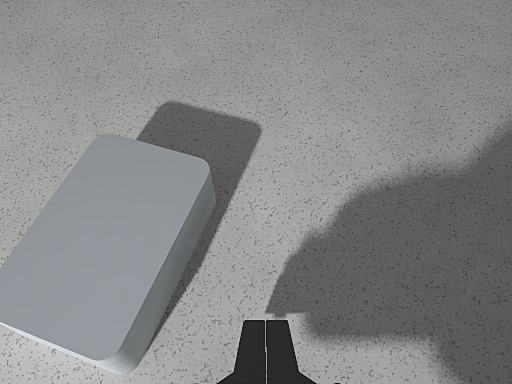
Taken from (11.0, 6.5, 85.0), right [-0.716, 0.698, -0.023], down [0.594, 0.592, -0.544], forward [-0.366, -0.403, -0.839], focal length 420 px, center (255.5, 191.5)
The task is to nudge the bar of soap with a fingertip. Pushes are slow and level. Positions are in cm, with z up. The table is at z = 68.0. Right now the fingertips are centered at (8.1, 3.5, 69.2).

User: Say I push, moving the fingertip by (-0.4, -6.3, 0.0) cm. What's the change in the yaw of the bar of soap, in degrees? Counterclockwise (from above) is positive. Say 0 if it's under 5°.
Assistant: 13

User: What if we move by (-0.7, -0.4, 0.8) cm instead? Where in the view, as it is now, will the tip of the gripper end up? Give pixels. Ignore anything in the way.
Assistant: (269, 302)
